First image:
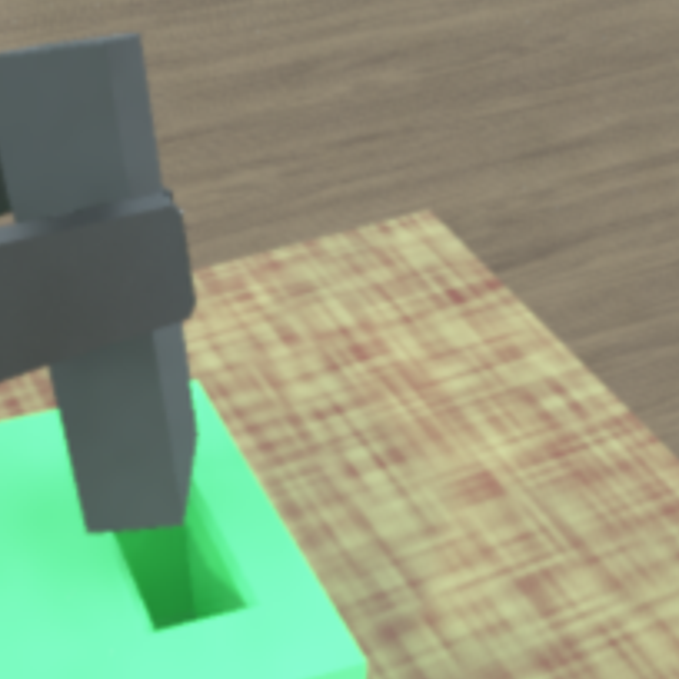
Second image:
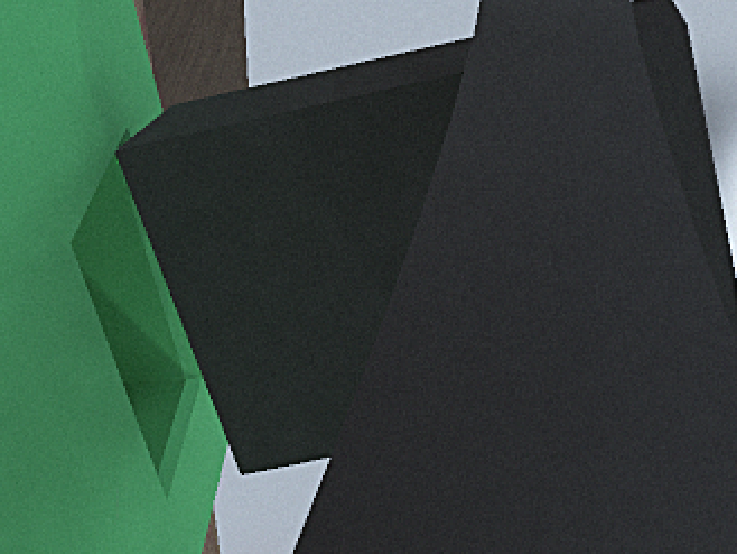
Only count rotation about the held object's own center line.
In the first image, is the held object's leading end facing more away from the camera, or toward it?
away
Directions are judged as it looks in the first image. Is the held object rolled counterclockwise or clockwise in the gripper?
clockwise
